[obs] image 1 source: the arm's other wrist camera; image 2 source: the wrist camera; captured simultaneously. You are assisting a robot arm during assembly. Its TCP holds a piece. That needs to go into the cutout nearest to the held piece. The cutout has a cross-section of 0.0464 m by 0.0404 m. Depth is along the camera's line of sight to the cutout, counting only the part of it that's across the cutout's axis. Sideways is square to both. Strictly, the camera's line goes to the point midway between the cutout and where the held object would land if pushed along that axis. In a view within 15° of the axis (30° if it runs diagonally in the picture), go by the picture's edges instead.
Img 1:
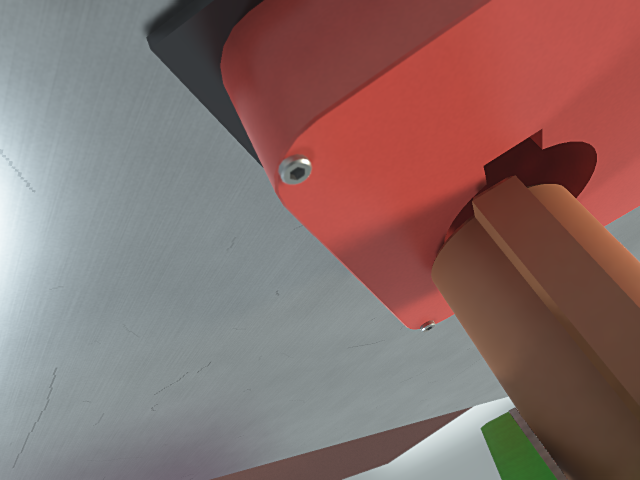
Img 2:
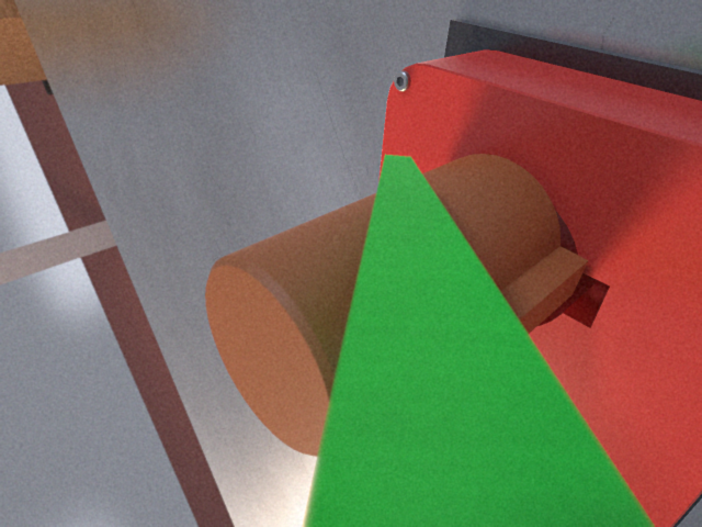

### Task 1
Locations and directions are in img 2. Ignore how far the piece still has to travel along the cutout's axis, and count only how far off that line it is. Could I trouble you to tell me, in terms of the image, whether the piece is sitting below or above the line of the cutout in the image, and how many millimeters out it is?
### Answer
Above, 8 mm
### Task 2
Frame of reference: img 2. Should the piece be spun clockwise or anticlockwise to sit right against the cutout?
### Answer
anticlockwise
